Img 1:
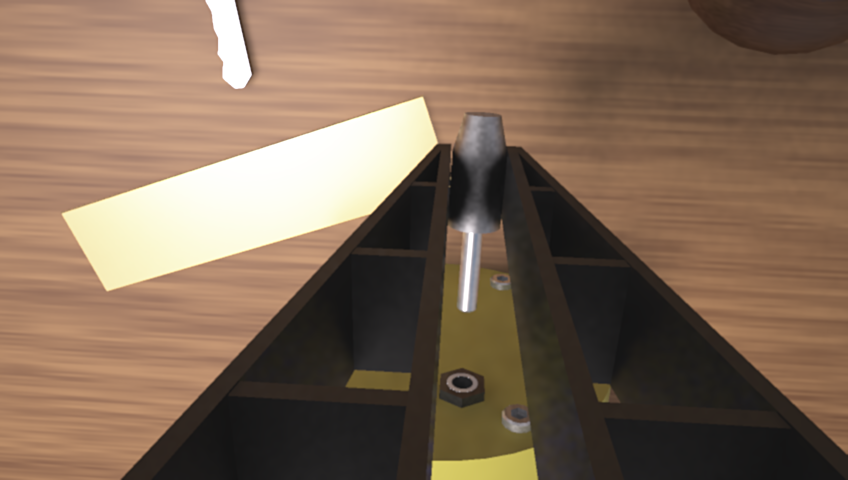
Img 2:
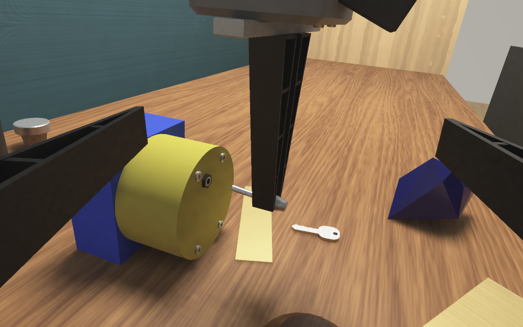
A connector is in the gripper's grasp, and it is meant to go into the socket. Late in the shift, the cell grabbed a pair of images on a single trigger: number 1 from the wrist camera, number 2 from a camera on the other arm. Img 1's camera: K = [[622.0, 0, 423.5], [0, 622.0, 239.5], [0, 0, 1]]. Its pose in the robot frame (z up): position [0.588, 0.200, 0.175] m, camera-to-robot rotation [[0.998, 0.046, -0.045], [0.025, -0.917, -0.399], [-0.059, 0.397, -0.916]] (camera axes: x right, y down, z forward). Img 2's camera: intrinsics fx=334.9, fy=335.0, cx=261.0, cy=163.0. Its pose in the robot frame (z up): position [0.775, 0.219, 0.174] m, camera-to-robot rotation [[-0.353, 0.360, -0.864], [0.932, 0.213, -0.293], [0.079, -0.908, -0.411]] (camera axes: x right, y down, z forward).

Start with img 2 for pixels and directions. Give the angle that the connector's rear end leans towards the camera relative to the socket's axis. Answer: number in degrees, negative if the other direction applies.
-1

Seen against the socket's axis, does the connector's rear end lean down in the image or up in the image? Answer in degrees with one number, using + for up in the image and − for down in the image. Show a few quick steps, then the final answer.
Tip at (231, 187)
30 mm back along its center line: (272, 201)
If it were straight, that would be at (273, 198)
The difference has a component of 3.8 px down in the image
At about 1.54 px/mm, that's 3.8 / 1.54 = 2.5 mm
Its rear end leans asin(2.5 / 30) = 5° that way, so its tip points up in the image
=> -5

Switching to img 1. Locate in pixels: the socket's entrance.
(462, 382)

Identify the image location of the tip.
(466, 309)

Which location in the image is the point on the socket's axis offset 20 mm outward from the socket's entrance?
(467, 300)

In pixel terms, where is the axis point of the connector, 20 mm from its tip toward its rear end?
(474, 215)

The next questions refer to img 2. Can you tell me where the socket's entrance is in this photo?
(208, 181)

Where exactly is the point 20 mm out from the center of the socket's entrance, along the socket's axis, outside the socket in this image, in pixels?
(234, 188)

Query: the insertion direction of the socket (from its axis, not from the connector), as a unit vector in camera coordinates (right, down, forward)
[-0.93, -0.21, 0.29]

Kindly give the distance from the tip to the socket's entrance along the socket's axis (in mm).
17.9

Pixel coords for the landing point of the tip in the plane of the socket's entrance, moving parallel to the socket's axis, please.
(208, 181)

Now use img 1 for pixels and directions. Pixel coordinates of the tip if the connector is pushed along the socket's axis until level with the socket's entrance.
(462, 382)
